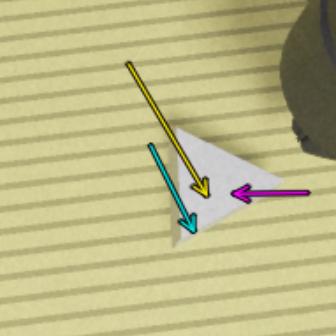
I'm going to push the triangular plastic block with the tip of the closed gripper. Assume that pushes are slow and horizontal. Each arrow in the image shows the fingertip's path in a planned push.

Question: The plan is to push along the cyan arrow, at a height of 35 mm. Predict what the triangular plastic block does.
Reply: It slides, and turns counterclockwise by about 20° (seen from above).
